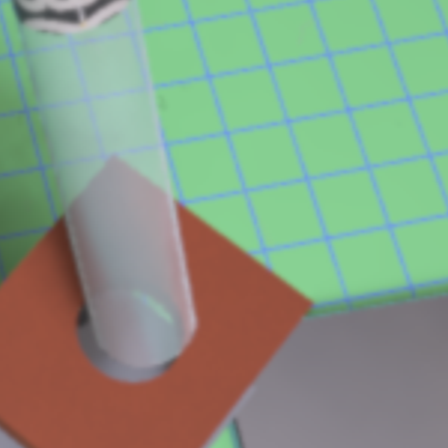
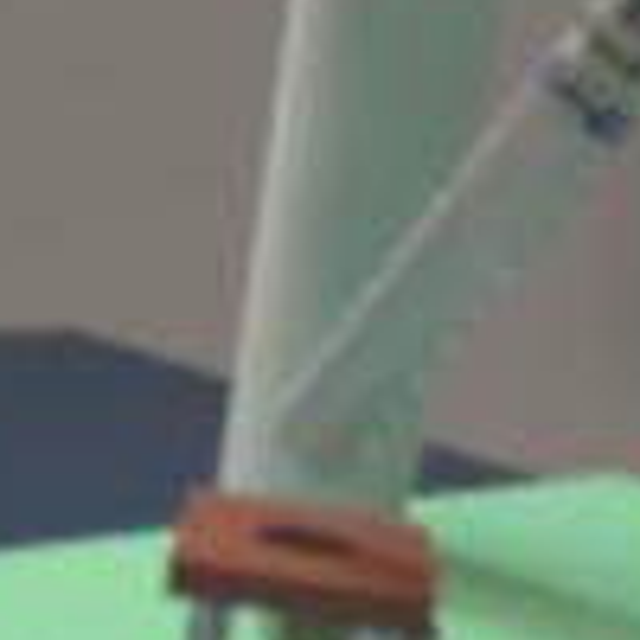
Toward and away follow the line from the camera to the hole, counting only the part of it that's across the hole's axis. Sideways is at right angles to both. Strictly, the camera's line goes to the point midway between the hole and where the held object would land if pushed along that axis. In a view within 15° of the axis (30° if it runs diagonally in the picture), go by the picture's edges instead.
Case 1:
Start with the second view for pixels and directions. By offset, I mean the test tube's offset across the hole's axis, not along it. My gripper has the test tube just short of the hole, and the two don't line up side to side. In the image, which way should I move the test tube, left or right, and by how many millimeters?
Right, 2 mm
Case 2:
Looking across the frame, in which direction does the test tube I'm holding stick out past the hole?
To the left.
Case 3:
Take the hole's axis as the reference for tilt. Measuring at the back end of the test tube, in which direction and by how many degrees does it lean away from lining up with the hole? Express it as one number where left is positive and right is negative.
-28°
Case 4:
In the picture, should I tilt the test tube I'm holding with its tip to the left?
No
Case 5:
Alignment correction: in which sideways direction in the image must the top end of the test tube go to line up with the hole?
Left
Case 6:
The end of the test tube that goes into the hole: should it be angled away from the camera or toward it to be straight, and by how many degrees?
Toward the camera, 9°
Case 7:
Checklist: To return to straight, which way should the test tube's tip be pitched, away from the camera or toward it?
The tip should be pitched 9° toward the camera.
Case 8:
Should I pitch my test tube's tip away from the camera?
No.
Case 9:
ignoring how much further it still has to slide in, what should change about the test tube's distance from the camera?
make it closer
